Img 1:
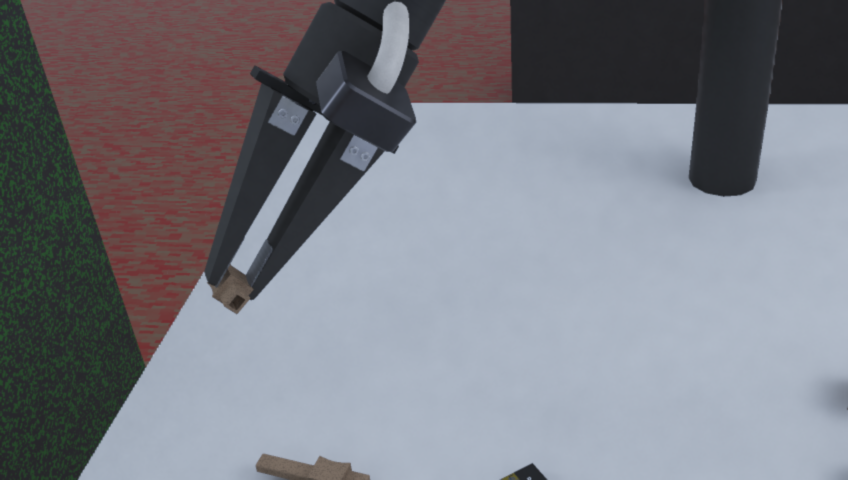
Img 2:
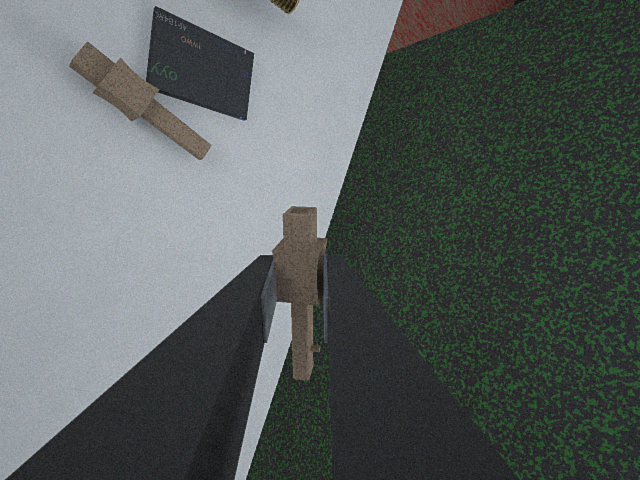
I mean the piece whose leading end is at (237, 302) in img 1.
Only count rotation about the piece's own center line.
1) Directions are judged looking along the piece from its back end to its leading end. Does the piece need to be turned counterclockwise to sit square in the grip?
no
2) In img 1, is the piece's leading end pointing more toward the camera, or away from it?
toward
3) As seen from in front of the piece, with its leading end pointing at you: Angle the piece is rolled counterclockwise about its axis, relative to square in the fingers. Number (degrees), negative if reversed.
-11
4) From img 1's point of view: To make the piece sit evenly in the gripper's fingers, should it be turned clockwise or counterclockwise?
counterclockwise
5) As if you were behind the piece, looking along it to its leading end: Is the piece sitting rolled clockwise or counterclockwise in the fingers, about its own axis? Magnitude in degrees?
11 deg counterclockwise
